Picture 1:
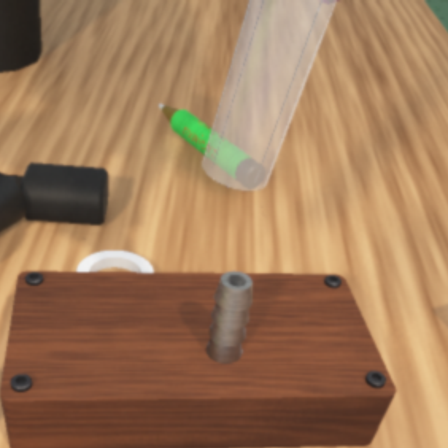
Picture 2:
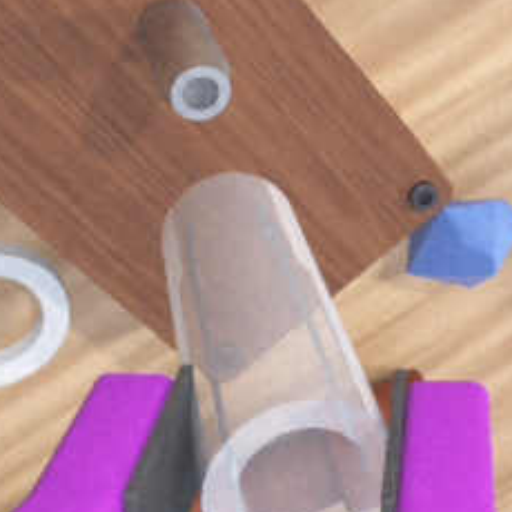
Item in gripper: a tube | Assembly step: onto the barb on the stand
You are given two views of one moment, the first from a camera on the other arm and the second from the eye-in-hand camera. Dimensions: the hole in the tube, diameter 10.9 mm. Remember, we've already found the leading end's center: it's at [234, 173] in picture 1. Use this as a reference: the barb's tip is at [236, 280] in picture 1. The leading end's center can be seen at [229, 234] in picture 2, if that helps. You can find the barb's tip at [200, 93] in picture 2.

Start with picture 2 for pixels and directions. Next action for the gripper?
Swing the tube's rear end 2° to the right and 9° further from the camera, pivoting on its leading end. Shift the tube 3.5 mm to the right and 5.1 mm nearer to the camera. Then push it straight on.
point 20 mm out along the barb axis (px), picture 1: [249, 211]
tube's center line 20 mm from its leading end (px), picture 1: [263, 86]
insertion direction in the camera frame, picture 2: [-0.36, -0.38, 0.85]
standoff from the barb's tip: 26.9 mm
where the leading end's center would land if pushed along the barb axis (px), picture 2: [189, 133]
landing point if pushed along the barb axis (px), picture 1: [219, 269]
